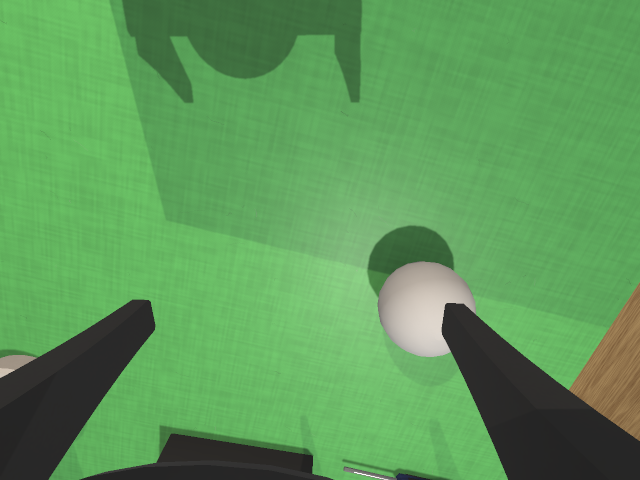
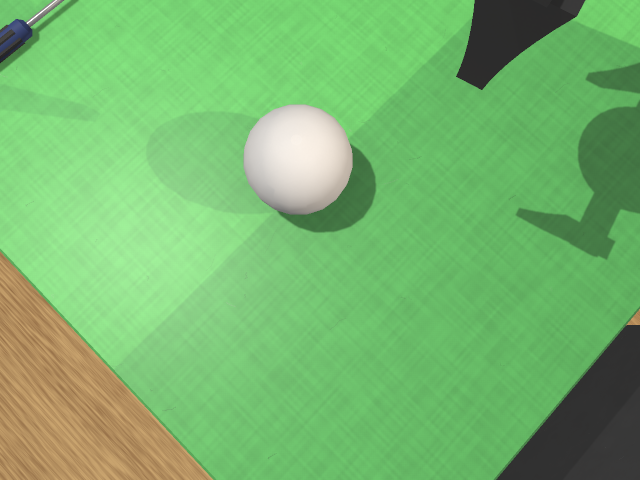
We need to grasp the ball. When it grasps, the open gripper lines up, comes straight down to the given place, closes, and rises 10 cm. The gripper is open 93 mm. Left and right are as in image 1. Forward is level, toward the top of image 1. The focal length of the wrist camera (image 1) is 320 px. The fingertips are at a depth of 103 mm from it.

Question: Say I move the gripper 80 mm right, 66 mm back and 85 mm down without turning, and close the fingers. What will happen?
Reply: It slips out of the fingers as they lift.
